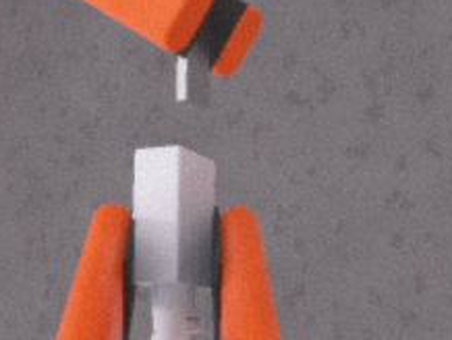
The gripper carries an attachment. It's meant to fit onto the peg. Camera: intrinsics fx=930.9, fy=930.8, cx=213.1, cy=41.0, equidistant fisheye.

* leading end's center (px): (176, 155)
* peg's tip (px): (193, 104)
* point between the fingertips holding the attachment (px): (175, 242)
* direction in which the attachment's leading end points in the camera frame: [0.01, -0.94, 0.34]
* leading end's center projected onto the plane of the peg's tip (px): (177, 107)

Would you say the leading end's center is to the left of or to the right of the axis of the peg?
left

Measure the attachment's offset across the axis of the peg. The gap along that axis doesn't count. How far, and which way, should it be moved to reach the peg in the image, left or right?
2.6 mm right

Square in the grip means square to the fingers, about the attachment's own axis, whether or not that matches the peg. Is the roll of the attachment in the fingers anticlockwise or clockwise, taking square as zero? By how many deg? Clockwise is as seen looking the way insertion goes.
anticlockwise, 28 degrees

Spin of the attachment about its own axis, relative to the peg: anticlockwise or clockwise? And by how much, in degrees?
clockwise, 7 degrees

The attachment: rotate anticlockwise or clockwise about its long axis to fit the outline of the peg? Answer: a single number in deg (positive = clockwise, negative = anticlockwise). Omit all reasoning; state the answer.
-7

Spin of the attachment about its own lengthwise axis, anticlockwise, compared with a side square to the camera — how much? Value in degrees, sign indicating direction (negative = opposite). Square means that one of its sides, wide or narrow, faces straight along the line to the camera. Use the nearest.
29
